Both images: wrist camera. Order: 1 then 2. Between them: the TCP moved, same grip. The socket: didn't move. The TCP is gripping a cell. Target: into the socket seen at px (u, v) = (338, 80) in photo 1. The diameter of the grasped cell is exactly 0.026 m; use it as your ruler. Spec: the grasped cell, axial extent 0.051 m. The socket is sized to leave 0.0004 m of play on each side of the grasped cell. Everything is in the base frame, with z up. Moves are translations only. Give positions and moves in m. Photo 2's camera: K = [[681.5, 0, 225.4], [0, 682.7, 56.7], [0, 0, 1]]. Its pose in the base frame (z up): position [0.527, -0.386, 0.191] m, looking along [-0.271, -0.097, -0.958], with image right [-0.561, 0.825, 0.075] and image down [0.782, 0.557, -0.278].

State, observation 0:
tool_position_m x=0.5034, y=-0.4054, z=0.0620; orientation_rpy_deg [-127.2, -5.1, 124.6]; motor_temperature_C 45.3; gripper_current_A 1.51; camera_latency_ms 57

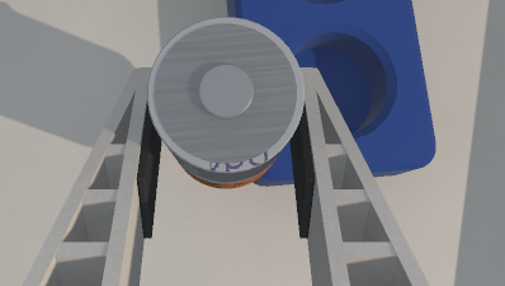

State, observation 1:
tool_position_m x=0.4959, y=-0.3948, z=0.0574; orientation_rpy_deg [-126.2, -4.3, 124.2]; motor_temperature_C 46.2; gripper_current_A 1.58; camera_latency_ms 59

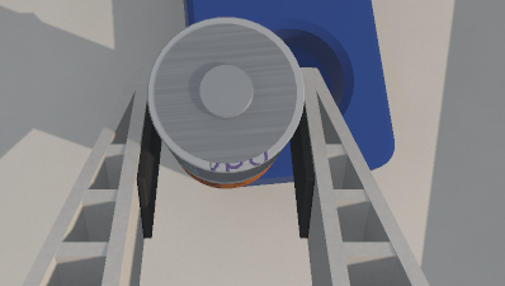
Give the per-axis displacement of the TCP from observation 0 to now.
x=-0.0075, y=0.0106, z=-0.0046
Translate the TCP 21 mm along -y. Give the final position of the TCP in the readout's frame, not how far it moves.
x=0.4959, y=-0.4158, z=0.0574
